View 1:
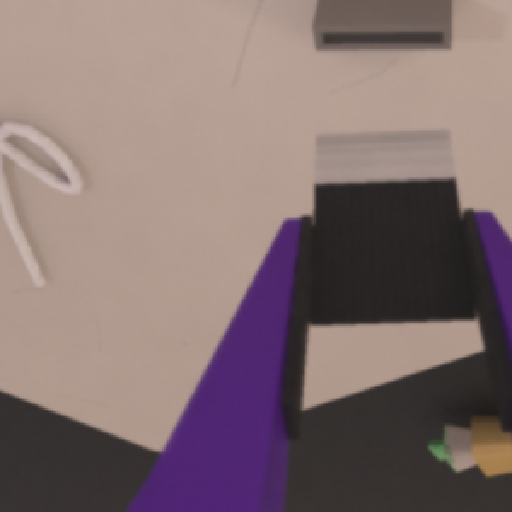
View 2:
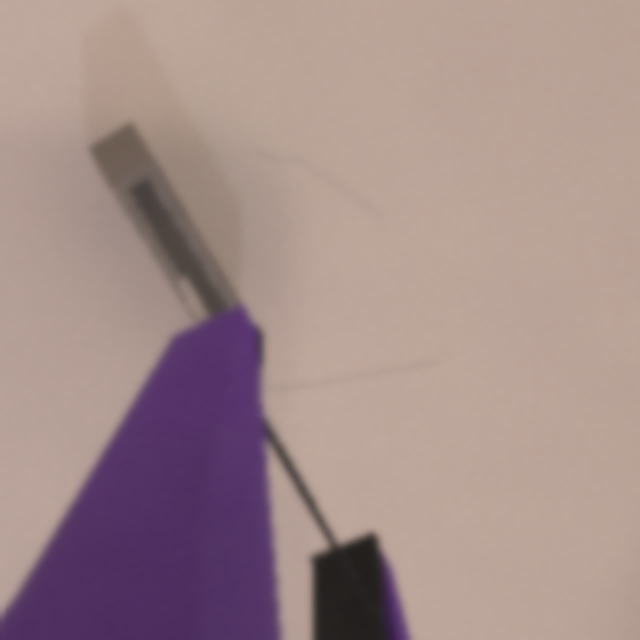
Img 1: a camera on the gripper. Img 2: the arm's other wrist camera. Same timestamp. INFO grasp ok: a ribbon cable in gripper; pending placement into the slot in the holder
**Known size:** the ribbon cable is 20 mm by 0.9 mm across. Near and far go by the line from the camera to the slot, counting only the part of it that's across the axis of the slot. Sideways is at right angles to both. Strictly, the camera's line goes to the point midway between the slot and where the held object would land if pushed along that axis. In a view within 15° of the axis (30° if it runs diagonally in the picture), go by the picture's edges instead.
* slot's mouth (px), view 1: [382, 39]
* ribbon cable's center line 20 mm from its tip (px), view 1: [388, 238]
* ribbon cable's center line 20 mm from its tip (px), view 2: [288, 464]
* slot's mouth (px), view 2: [190, 268]
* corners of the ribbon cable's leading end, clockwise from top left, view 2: [177, 282], [186, 277], [289, 454], [280, 459]
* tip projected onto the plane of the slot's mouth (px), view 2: [173, 260]
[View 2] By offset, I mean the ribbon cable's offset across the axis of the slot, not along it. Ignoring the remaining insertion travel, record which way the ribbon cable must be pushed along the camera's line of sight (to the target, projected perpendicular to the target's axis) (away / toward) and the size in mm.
Away, 1.7 mm
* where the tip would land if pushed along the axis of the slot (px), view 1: [391, 34]
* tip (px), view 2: [235, 371]
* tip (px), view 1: [382, 133]
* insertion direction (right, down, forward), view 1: [0.09, -0.77, 0.63]
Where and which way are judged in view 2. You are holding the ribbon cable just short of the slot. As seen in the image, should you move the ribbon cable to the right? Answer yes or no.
Yes
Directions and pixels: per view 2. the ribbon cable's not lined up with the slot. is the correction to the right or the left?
to the right
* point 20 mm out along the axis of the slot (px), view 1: [373, 115]
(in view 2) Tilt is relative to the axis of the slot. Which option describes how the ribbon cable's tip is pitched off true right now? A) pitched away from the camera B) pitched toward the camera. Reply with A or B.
A
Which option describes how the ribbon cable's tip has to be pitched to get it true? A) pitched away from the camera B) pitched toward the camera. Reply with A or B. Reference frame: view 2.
B
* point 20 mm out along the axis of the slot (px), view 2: [239, 353]
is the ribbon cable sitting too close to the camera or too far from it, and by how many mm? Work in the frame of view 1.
too close to the camera, 1.3 mm
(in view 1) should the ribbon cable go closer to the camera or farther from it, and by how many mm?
farther from the camera, 1.3 mm
